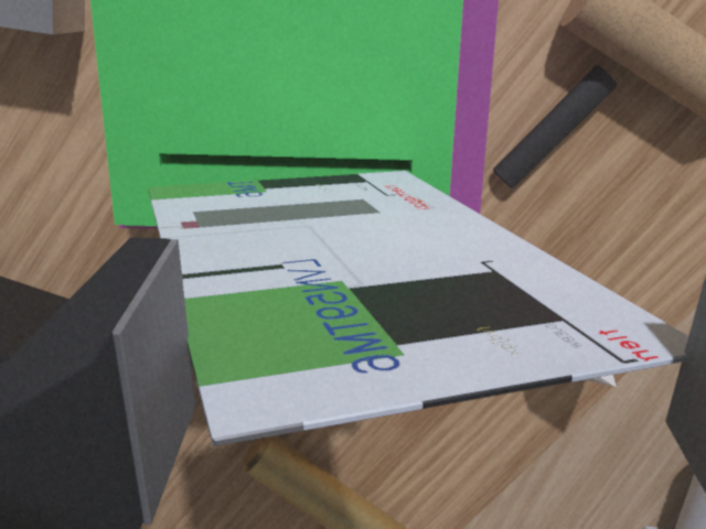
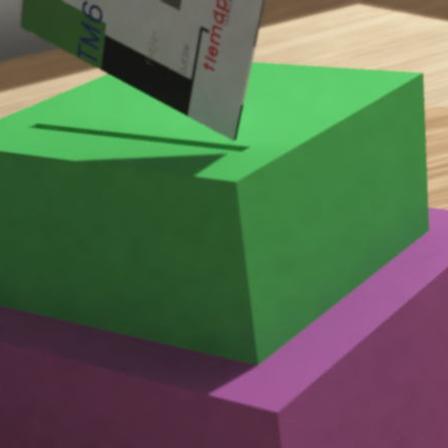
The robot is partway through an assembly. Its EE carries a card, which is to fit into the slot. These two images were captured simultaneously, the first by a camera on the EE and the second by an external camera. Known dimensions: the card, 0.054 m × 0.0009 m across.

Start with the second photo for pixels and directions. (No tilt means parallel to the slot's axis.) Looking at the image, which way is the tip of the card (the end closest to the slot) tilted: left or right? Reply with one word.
left
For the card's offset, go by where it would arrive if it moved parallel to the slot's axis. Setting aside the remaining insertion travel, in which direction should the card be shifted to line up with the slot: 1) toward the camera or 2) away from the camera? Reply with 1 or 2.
2
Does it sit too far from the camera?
No.
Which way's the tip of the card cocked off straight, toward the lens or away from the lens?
Away
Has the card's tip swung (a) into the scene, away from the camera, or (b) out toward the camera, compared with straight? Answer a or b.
a
